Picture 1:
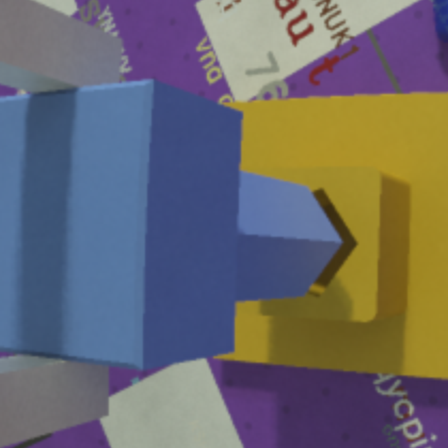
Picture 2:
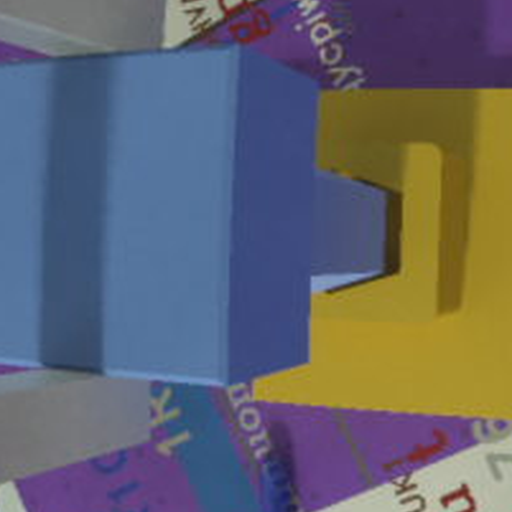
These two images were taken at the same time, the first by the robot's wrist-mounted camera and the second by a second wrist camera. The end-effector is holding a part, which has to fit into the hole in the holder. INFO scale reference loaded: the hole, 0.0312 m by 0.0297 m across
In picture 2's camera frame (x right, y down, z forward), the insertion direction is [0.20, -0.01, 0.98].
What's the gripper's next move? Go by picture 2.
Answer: It's lined up and straight, so guide it straight in.
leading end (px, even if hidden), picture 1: [291, 241]
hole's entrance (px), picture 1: [304, 242]
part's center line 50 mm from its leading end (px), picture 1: [194, 234]
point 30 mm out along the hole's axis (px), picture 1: [255, 238]
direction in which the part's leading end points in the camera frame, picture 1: [0.33, 0.00, 0.94]
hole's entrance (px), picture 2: [348, 231]
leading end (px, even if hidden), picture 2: [333, 230]
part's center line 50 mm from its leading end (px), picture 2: [241, 223]
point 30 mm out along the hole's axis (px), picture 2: [304, 227]
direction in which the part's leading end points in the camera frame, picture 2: [0.21, -0.01, 0.98]
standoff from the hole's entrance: 10 mm
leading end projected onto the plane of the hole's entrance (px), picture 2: [347, 231]
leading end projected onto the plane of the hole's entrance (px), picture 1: [305, 242]
